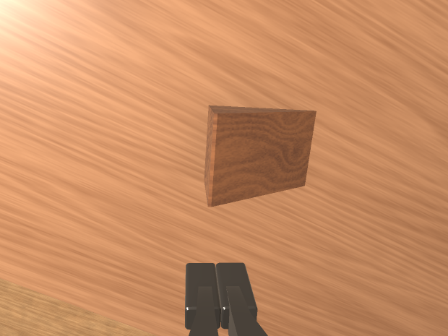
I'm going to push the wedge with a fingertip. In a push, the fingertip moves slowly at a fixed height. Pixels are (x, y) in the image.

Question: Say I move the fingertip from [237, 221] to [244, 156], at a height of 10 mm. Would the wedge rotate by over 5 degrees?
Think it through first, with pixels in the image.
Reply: In the image, it goes mostly up.
The center of mass is at [246, 151].
The push's line passes through the center of mass.
Pushing up, through the center of mass, slides it with almost no turn.
Answer: No
